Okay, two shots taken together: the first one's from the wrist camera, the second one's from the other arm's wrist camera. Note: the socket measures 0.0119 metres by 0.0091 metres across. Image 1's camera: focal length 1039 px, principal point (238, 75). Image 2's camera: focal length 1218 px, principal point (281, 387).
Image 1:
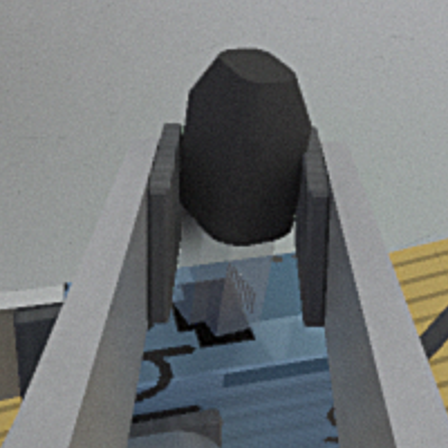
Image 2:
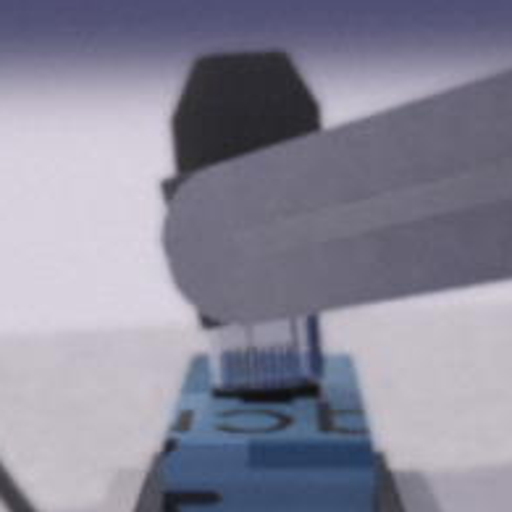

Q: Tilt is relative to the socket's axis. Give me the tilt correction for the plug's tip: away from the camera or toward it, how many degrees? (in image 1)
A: Away from the camera, 7°
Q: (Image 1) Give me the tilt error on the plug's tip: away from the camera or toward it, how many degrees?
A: Toward the camera, 7°
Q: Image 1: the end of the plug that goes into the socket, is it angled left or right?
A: left
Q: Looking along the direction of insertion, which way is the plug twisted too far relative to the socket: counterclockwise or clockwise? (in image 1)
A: counterclockwise
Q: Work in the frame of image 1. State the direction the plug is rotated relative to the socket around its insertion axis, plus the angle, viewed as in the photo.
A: counterclockwise, 14°
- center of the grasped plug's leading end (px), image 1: (216, 306)
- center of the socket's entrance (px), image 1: (216, 311)
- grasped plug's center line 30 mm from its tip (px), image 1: (249, 108)
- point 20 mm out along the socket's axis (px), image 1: (223, 192)
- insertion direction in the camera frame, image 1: [-0.06, 0.86, 0.51]
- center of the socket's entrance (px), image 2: (267, 390)
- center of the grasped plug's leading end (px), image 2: (267, 383)
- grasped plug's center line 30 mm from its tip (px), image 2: (244, 112)
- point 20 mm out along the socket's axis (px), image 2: (267, 212)
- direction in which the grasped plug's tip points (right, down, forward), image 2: [0.08, 0.99, 0.13]
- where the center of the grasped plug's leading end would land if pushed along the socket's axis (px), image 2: (267, 390)
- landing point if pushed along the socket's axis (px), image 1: (216, 311)
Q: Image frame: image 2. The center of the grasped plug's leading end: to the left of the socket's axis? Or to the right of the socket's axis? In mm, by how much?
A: 0.0 mm
